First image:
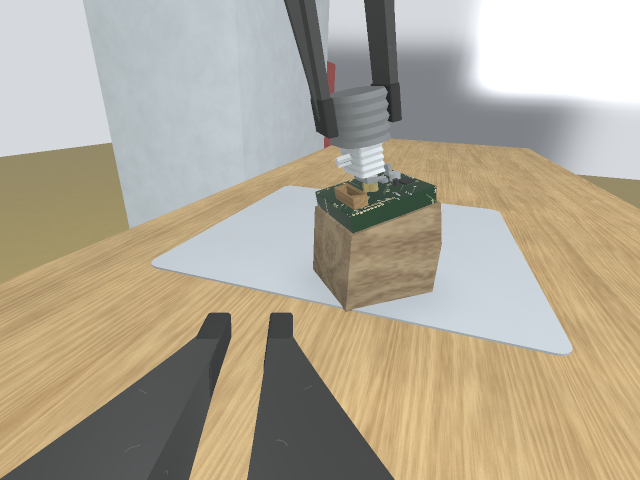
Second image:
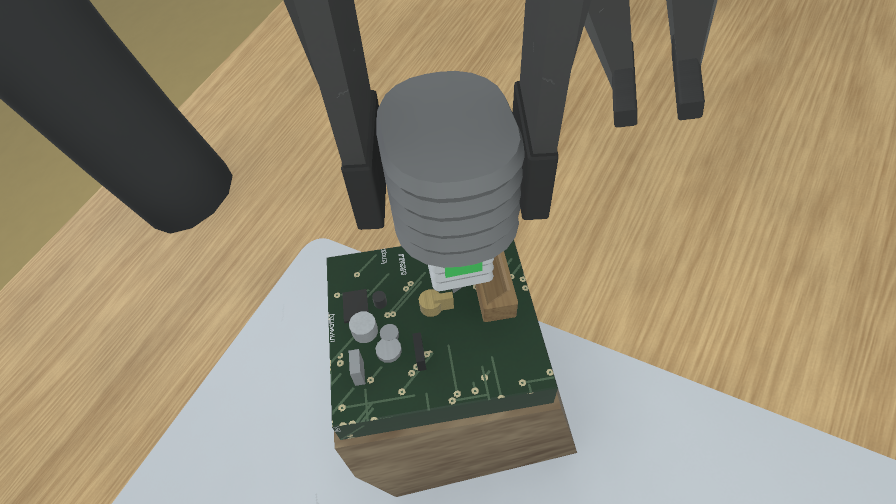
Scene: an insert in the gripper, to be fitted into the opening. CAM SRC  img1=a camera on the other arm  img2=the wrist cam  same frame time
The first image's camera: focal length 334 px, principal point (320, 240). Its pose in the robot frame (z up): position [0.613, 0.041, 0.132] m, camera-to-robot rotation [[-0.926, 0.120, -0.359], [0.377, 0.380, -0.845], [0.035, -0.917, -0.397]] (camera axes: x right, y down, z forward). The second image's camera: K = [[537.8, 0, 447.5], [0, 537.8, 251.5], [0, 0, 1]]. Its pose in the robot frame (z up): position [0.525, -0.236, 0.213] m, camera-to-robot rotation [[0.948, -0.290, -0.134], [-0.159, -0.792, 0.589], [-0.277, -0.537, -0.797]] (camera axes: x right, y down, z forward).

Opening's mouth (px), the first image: (349, 190)
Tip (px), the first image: (364, 180)
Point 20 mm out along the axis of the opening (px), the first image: (345, 160)
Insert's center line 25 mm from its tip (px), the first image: (359, 141)
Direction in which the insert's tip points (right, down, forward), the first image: [0.18, 0.86, 0.48]
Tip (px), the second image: (455, 262)
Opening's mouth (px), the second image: (491, 267)
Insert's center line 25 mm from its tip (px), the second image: (452, 206)
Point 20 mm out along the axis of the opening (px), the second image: (492, 226)
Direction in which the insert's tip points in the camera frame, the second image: [0.04, 0.60, 0.80]
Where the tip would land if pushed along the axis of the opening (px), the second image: (455, 269)
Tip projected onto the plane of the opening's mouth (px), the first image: (365, 186)

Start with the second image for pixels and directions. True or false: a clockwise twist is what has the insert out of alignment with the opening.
False

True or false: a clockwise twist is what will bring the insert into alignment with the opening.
True

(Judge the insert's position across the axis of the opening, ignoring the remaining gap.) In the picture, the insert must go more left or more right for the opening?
More right

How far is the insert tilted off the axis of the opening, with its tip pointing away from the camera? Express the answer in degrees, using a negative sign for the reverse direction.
-1

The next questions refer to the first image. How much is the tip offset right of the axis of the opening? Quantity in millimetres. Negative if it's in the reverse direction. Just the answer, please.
10

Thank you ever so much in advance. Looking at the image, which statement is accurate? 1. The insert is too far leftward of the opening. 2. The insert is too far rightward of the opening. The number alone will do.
2

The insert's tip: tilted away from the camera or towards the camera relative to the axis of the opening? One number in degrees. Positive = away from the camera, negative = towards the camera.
0
